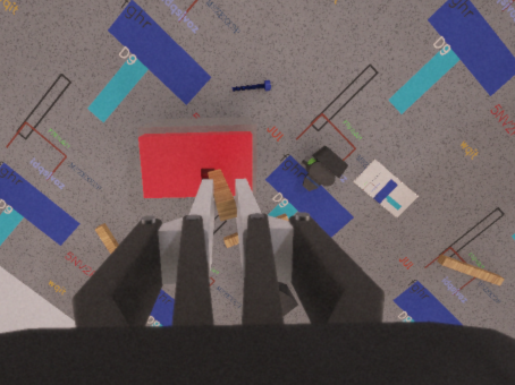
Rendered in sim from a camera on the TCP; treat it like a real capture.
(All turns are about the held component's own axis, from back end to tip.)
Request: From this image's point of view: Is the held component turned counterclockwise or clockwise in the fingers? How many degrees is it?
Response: counterclockwise, 13°
